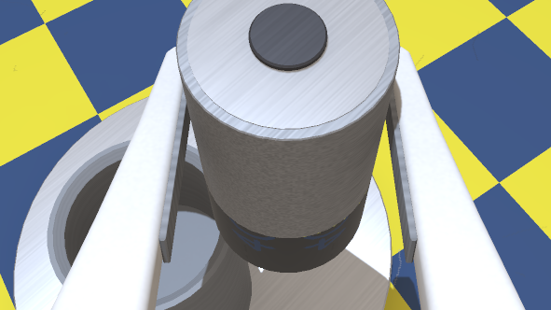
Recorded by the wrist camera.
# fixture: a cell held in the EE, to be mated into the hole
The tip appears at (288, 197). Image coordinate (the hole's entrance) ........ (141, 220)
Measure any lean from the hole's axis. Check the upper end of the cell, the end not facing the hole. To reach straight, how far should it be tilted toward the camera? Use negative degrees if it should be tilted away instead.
-2°
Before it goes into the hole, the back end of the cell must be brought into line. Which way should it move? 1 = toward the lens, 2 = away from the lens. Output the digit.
2
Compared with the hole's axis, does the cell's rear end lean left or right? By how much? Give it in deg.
right, 1°
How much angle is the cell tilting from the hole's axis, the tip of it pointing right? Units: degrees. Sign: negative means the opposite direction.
-1
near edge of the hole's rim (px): (158, 295)
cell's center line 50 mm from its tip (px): (288, 77)
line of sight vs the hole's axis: 26°
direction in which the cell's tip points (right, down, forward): [0.00, 0.55, 0.84]
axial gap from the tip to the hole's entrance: 6.2 mm
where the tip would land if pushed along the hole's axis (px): (288, 209)
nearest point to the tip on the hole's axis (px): (135, 209)
